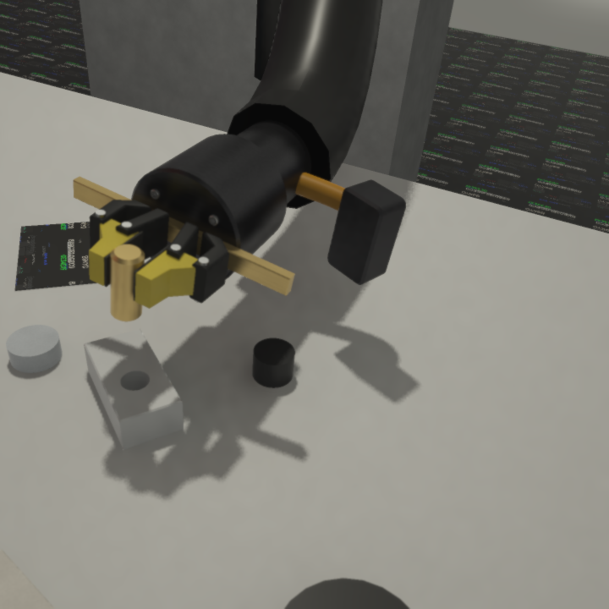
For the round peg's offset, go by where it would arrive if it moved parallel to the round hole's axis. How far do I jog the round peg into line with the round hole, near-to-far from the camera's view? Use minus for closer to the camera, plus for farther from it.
+1.8 mm

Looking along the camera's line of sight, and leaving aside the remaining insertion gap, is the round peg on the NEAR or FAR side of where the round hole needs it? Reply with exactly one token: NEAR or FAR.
NEAR

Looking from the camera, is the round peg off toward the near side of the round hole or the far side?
Near side

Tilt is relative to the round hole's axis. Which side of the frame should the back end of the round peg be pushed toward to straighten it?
Left

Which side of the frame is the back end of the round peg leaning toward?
Right

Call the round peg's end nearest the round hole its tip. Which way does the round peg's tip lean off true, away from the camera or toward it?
Away

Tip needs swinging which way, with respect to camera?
Toward the camera.

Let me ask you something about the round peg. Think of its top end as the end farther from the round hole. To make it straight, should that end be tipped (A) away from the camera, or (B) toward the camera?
A
